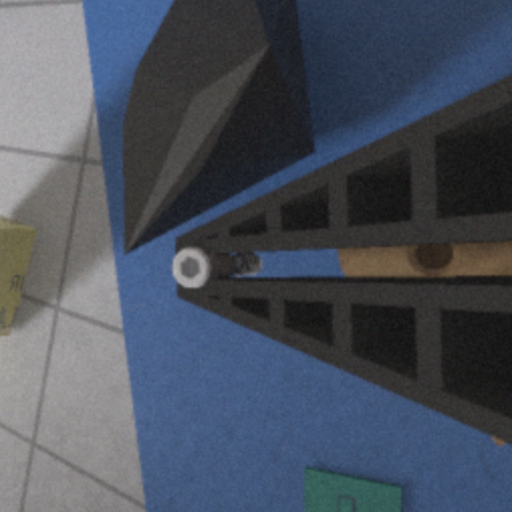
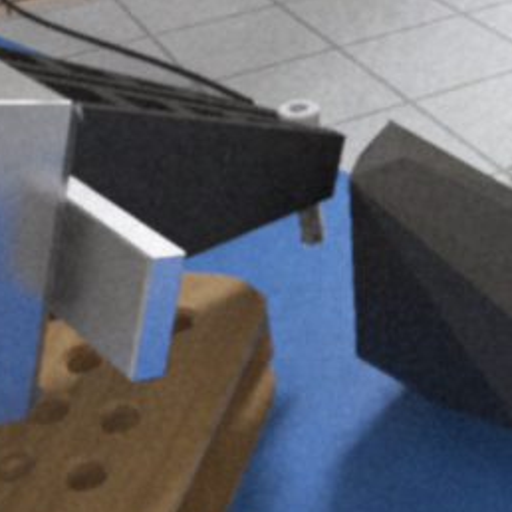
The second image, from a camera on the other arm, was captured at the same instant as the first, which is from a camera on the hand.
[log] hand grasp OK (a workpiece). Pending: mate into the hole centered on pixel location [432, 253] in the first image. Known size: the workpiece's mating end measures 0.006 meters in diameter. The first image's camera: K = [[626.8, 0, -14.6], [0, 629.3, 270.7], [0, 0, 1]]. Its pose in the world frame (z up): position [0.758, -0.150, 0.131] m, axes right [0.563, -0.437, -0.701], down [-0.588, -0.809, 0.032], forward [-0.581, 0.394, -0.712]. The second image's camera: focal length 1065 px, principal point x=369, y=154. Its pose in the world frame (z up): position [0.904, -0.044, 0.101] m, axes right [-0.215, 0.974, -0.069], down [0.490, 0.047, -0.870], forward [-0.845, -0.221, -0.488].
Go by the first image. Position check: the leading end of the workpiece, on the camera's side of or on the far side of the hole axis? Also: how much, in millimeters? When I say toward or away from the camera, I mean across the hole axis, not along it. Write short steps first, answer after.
The first image: tip at x=251, y=263, hole at x=432, y=253
The second image: tip at x=312, y=239, hole at x=175, y=320
Let g be the gap along the axis, d the offset away from the first image's camera, and s the offset downward in the first image
s ≈ -0.1 mm
In the first image it looks 40.0 mm out along the axis: 0.16 g + 0.99 d = 40.0
In the second image it looks 11.7 mm out along the axis: 0.8 g + 0.29 d + 0.52 s = 11.7
Solving: g = 0.0 mm, d = 40.4 mm
Final answer: 40.4 mm to the far side

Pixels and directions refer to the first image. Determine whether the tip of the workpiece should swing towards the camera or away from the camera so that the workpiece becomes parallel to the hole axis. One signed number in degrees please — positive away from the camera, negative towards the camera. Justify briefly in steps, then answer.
Tip at x=251, y=263
30 mm back along its center line: x=200, y=267
If it were straight, that would be at x=200, y=267
The difference has a component of 0.0 px away from the camera
At about 4.02 px/mm, that's 0.0 / 4.02 = 0.0 mm
Its tail end leans asin(0.0 / 30) = 0° that way
Final answer: 0

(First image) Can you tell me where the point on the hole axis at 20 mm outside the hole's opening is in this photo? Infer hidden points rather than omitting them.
x=413, y=254

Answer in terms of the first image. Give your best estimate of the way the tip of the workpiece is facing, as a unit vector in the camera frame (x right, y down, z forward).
[0.70, -0.03, 0.71]

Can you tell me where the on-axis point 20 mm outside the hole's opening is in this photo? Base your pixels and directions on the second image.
x=160, y=244

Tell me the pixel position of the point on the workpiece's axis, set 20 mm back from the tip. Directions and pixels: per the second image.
x=304, y=167

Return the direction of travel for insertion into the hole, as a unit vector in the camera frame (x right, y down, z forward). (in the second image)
[0.07, 0.87, 0.49]

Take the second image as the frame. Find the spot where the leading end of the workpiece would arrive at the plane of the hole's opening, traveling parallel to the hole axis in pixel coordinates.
x=312, y=240

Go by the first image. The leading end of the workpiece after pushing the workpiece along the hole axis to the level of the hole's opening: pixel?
x=251, y=263
